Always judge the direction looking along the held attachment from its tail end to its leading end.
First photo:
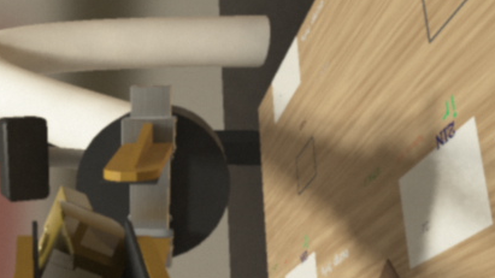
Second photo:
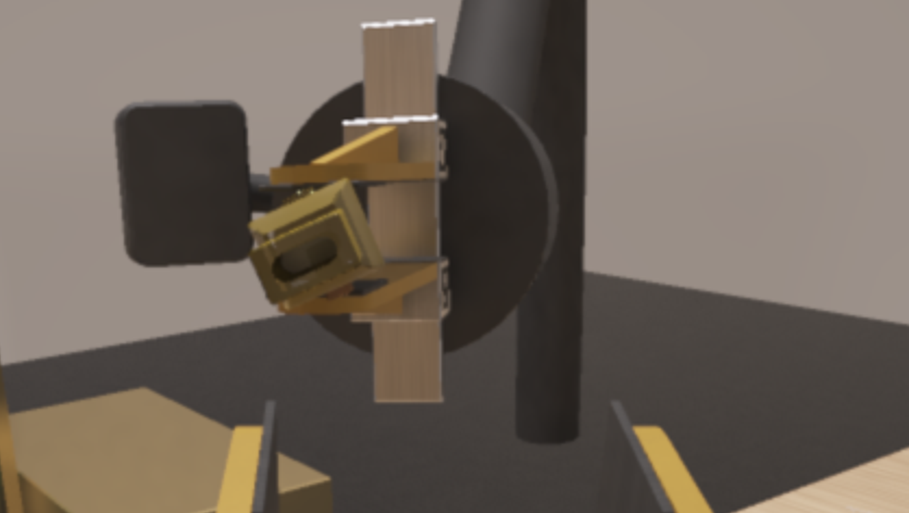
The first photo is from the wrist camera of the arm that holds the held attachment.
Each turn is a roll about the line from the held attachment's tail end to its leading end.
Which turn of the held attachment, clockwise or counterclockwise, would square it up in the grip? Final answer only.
Counterclockwise
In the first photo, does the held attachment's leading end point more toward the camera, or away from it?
Away
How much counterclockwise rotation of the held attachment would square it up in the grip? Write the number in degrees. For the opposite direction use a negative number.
+21.7
